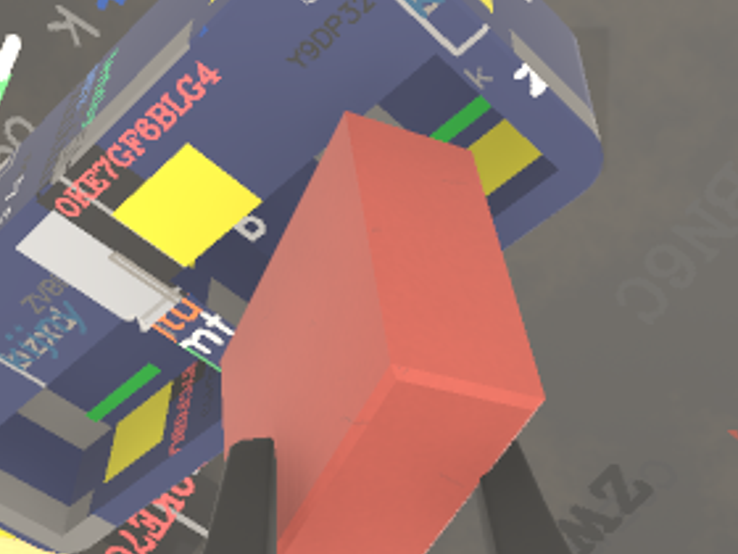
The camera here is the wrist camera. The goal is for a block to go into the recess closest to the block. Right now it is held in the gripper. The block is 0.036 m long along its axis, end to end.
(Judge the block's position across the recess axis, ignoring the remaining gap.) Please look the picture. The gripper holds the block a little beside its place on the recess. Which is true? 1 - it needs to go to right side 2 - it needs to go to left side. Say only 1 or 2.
1
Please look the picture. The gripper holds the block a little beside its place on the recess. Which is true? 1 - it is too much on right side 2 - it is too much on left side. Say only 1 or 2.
2
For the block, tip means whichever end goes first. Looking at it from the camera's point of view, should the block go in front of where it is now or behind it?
front
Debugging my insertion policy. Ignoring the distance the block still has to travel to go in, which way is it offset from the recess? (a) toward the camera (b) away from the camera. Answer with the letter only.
b
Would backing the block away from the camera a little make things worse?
Yes
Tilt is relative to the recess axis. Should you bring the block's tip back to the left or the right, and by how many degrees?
The right, 7°
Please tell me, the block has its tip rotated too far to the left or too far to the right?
Too far to the left.
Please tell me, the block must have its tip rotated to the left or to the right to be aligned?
To the right.
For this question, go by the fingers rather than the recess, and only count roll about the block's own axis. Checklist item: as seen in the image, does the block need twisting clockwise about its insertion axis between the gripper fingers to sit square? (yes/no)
No
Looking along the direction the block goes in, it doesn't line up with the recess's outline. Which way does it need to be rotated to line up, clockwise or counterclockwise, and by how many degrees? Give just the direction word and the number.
clockwise 21
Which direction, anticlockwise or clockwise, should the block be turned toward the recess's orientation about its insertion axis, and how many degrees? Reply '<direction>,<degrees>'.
clockwise,21
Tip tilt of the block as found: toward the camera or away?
As found, the tip is tilted 2° toward the camera.
